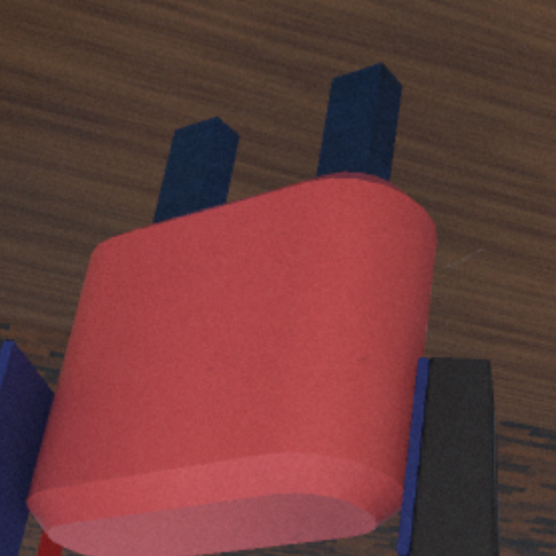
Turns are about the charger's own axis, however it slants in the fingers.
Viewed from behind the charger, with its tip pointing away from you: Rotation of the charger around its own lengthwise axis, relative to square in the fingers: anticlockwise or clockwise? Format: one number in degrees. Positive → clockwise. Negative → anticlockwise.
-26
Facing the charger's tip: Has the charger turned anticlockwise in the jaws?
No
